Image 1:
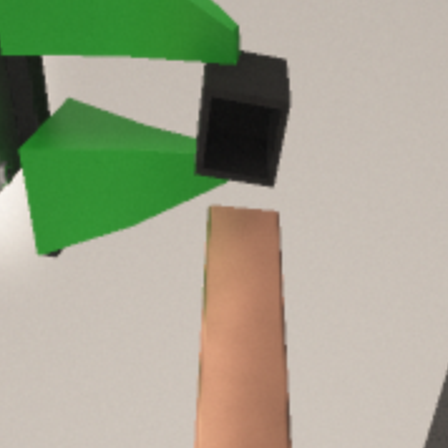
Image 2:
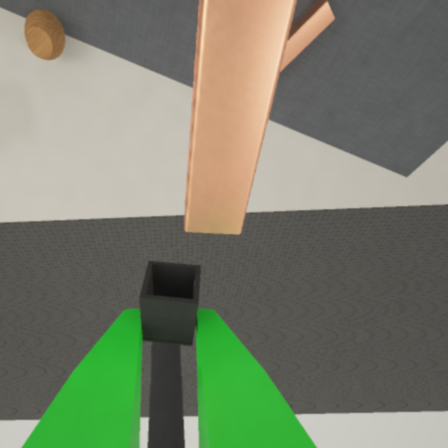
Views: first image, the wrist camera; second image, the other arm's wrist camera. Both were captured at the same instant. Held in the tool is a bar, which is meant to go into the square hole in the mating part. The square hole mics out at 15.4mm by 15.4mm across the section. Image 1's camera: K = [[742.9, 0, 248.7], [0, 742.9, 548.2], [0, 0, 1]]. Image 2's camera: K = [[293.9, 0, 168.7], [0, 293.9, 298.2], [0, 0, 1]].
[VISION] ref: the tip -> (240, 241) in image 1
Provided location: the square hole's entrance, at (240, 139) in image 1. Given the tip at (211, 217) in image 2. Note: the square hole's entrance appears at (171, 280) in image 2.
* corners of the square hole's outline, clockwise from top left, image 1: (211, 96), (281, 109), (268, 179), (202, 168)
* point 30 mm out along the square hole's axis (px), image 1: (241, 210)
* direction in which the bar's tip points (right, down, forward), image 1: [0.00, -0.80, 0.60]
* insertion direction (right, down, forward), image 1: [-0.01, -0.80, 0.60]
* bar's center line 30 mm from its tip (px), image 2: (230, 88)
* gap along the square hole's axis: 23.8 mm
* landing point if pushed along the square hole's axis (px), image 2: (202, 280)
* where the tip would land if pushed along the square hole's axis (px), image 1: (240, 185)
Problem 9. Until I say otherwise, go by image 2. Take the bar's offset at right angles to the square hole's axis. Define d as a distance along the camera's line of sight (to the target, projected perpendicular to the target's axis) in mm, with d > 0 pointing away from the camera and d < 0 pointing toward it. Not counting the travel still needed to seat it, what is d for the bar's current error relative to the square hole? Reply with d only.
1.5
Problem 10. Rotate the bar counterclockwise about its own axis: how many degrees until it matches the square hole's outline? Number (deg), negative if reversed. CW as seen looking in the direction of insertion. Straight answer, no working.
-4
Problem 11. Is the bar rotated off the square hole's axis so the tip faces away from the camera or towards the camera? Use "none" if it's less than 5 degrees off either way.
none
